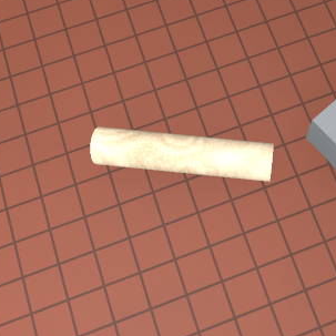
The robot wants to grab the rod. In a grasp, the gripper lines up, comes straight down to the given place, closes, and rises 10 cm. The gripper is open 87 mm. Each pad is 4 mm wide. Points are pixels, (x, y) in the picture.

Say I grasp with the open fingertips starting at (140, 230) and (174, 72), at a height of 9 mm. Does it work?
Yes
